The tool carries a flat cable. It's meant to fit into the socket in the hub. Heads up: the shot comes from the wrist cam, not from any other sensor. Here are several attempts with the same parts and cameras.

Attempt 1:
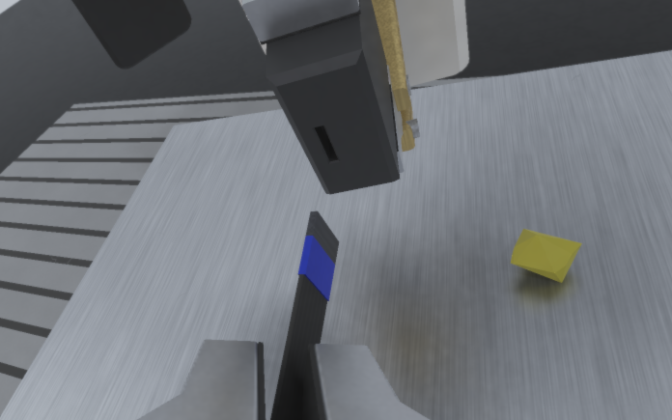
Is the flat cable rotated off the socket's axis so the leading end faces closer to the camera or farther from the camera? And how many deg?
2 degrees closer
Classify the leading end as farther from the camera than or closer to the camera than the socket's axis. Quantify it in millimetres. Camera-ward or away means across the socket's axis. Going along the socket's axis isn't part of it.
4.2 mm closer
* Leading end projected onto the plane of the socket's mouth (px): (321, 130)
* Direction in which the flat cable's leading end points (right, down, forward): [0.22, -0.90, 0.38]

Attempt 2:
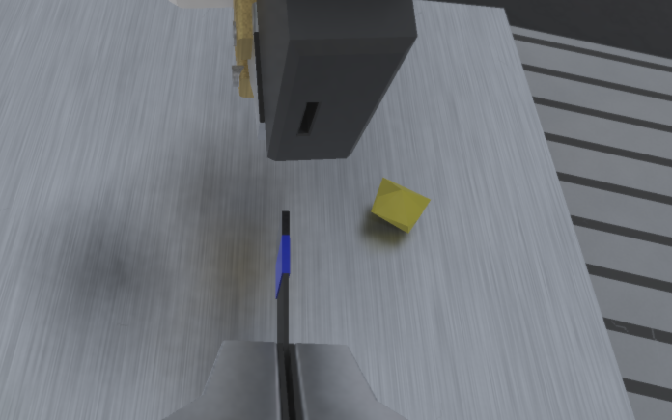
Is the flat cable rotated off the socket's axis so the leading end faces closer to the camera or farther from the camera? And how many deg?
15 degrees farther
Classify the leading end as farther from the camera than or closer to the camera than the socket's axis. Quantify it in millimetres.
8.4 mm farther
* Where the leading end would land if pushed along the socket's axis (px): (276, 147)
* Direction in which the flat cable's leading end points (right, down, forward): [0.03, -0.90, 0.44]

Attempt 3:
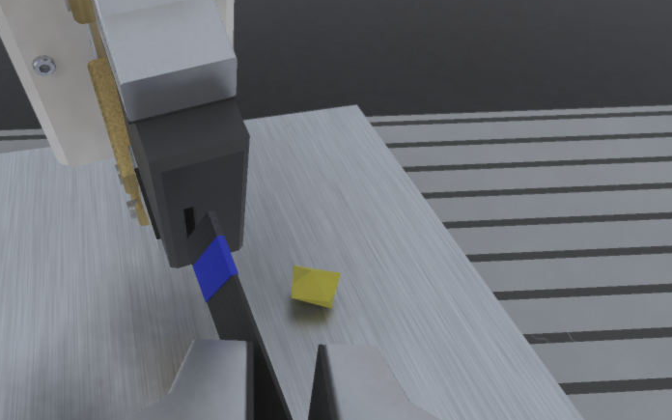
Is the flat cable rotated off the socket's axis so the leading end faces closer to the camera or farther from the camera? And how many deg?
5 degrees closer
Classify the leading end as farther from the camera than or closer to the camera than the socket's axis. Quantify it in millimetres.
7.8 mm closer
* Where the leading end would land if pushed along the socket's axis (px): (188, 198)
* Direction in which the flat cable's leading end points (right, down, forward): [-0.35, -0.89, 0.31]

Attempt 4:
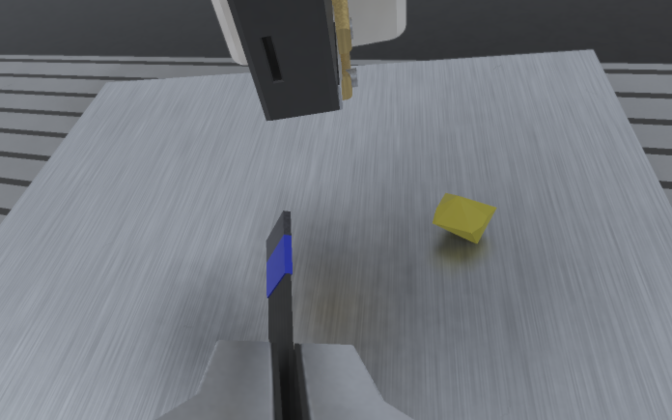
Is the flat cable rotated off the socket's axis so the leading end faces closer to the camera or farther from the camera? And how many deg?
0 degrees
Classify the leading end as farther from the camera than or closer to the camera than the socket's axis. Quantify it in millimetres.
3.9 mm farther
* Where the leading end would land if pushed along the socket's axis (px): (276, 77)
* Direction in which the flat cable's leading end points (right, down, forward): [0.00, -0.90, 0.44]

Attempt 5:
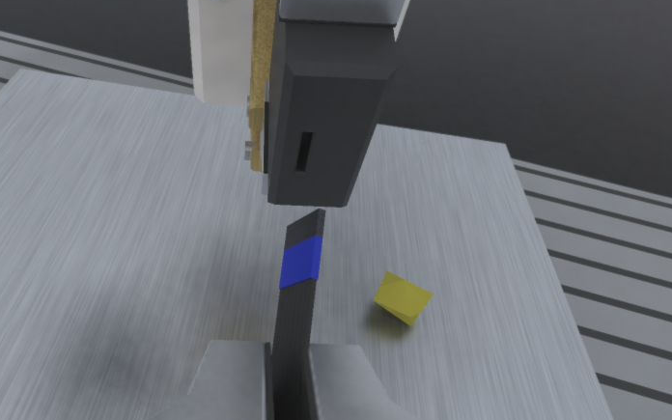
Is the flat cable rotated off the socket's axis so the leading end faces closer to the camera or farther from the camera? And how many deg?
9 degrees closer
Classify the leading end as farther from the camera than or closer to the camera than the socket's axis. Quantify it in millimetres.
0.2 mm closer
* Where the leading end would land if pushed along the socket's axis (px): (304, 153)
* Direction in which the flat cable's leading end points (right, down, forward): [0.14, -0.95, 0.27]

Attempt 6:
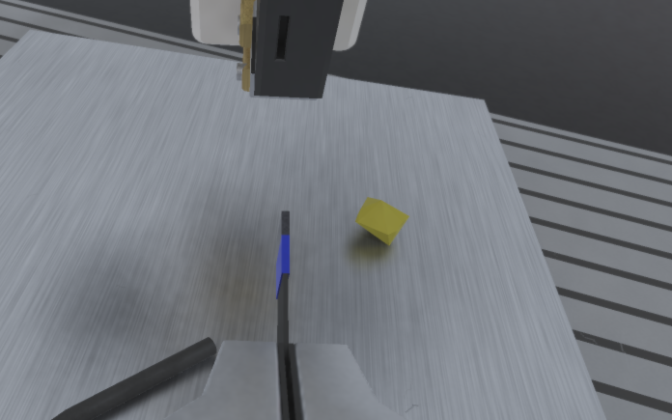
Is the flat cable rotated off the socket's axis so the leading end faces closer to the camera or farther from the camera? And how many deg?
0 degrees
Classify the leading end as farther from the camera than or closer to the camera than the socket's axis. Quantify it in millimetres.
0.0 mm
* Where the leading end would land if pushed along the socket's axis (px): (282, 39)
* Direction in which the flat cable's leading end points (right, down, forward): [0.03, -0.90, 0.44]
